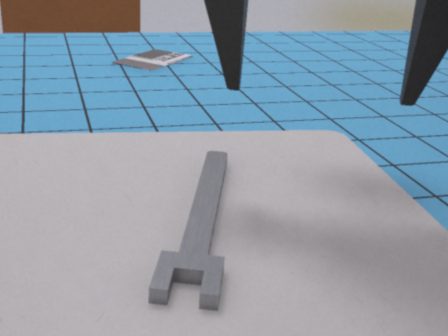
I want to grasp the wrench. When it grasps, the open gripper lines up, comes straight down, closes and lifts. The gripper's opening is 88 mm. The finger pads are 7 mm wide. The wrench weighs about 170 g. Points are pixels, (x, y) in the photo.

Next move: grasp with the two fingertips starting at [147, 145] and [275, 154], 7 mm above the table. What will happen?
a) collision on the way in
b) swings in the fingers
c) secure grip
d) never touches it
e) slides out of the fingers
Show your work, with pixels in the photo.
Way in: clear.
Between the pads: nothing. They close 1 mm to the side of it.
Answer: d
